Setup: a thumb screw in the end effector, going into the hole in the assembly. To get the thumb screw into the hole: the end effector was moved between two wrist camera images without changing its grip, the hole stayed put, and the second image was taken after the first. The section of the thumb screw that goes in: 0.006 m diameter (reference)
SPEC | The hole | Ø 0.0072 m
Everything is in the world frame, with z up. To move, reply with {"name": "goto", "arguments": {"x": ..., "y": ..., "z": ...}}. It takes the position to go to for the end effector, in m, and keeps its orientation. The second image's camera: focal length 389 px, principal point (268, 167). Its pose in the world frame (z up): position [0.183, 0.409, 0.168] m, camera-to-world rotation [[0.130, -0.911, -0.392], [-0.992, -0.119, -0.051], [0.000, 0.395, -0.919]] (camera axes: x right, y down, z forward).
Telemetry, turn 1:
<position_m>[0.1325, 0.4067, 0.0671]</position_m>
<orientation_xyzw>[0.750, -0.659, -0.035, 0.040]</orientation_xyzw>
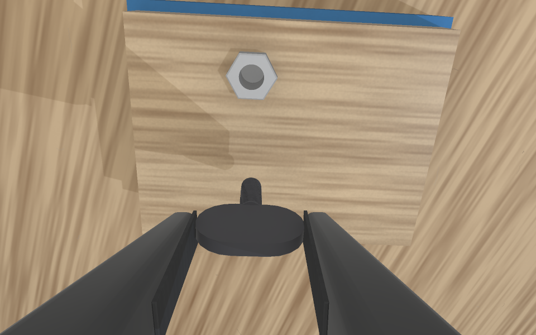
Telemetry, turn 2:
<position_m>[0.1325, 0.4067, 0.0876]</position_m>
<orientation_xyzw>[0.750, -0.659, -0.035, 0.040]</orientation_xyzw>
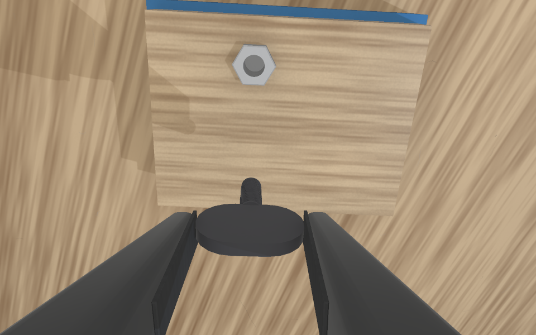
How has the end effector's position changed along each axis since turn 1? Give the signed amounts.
[0.0000, 0.0000, 0.0205]
